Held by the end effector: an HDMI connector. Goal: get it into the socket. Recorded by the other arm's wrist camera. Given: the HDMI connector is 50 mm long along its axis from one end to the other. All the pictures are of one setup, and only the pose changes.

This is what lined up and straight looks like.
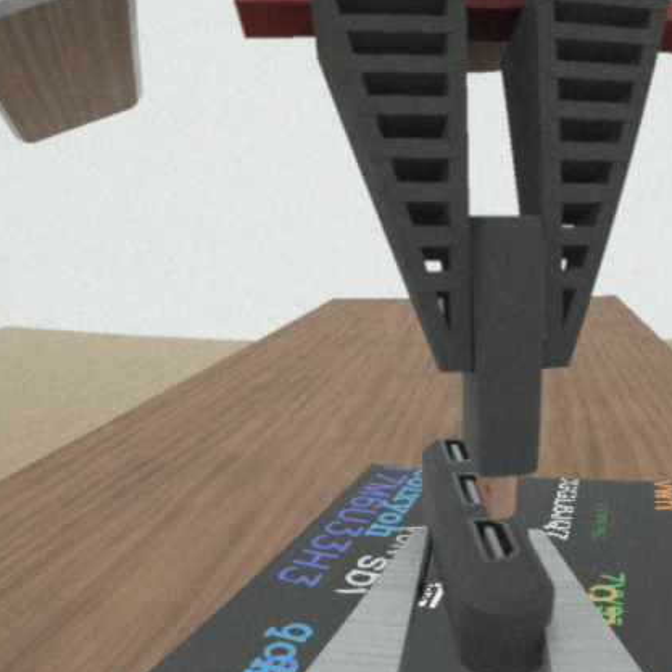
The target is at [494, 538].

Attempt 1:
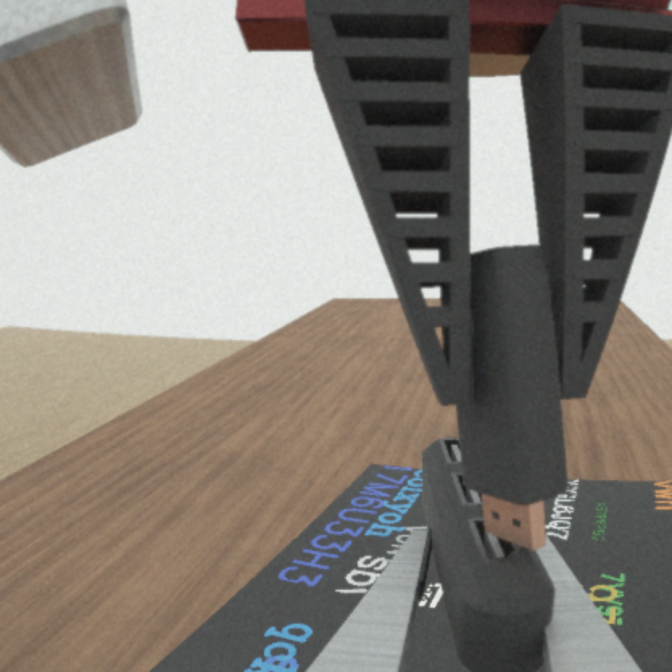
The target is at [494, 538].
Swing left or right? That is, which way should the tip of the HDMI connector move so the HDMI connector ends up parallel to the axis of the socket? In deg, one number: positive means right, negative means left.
-7.2

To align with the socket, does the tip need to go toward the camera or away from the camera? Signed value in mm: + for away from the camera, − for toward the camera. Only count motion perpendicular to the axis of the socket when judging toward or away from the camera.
3.9
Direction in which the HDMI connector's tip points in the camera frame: [0.10, 0.99, -0.14]

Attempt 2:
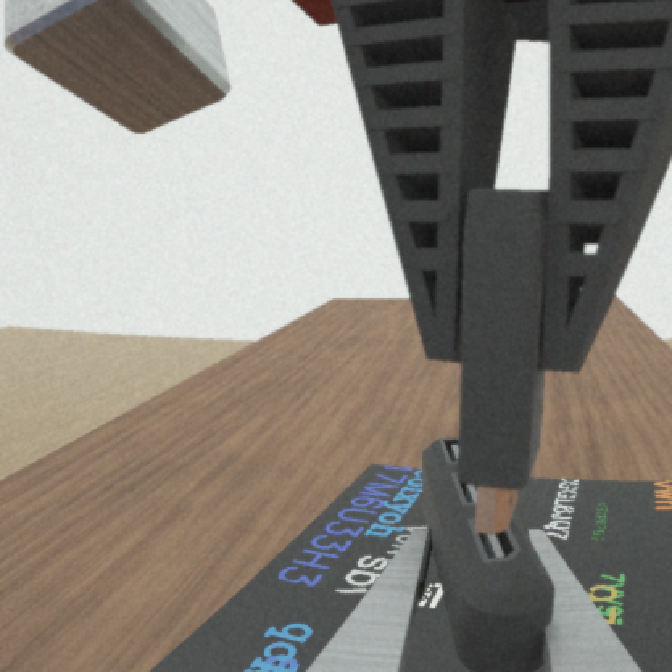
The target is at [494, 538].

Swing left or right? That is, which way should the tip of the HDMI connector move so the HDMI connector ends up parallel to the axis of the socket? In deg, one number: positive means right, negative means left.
1.0

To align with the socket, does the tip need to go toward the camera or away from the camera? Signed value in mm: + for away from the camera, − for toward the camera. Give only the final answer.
12.5
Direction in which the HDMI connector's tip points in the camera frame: [-0.01, 1.00, 0.06]

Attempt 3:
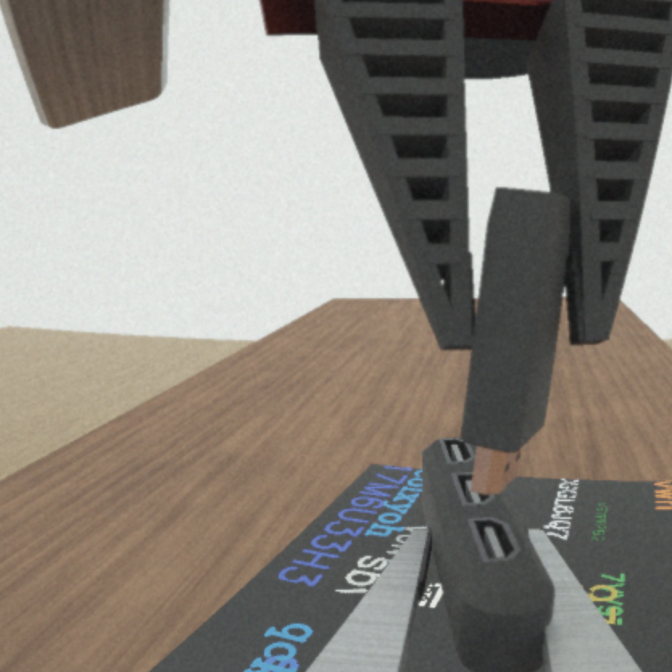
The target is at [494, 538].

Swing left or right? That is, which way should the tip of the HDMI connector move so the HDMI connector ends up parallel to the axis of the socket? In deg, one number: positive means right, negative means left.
6.3

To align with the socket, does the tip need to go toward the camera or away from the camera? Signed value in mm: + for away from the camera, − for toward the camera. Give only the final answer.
0.0
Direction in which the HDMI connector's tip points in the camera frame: [-0.11, 0.99, 0.01]

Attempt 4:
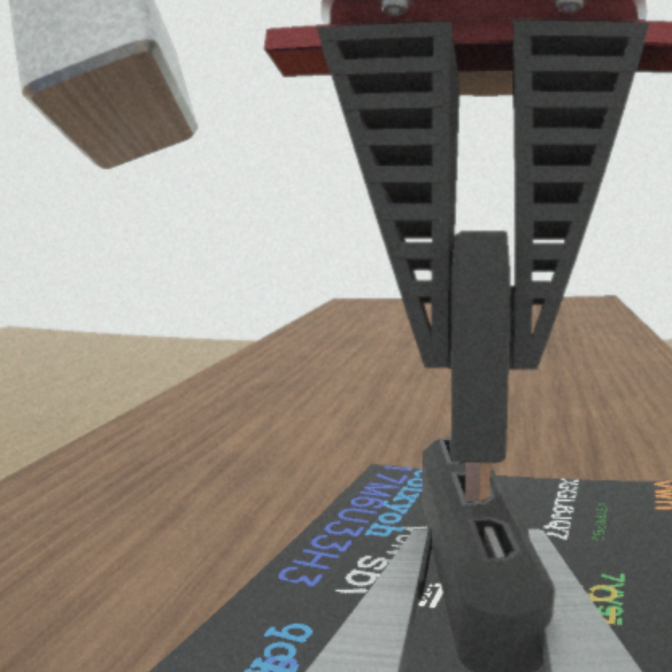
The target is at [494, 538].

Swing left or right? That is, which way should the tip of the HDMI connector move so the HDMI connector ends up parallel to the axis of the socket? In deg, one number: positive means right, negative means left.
0.0

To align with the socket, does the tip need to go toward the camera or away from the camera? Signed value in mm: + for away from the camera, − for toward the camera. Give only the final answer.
-13.6
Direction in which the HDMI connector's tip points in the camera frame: [0.00, 1.00, 0.03]

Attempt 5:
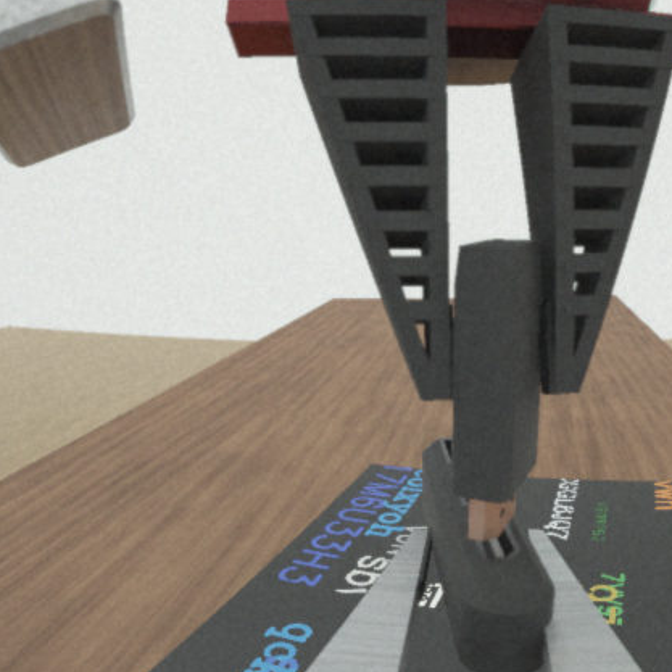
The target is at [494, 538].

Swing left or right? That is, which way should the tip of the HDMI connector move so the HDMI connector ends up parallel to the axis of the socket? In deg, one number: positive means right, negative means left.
0.0

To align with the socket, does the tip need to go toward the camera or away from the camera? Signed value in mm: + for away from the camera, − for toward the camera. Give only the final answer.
0.2
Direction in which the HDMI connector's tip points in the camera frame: [0.00, 1.00, 0.04]

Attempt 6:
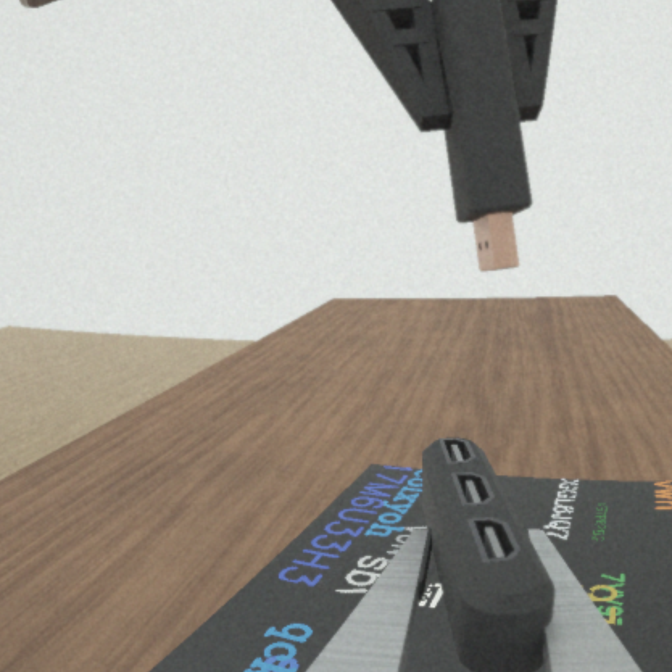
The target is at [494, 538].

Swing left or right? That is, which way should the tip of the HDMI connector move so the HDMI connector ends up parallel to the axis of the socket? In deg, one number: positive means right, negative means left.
-8.2

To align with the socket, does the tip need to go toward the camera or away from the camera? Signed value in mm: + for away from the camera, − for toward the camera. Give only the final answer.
-2.5
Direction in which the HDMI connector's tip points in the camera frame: [0.13, 0.99, -0.08]

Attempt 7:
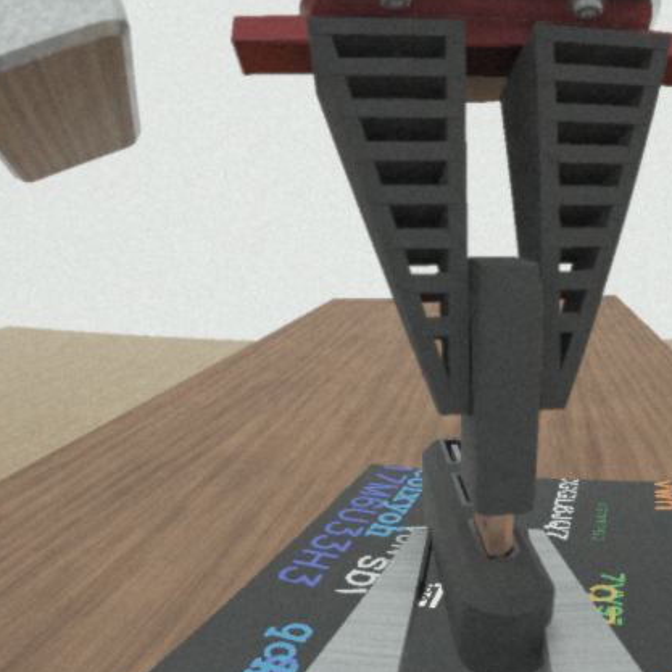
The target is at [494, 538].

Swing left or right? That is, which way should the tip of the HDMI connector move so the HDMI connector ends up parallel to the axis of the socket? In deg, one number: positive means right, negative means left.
0.0

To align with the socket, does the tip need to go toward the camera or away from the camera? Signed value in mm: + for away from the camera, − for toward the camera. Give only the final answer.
-0.2
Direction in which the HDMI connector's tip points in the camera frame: [0.00, 1.00, 0.02]
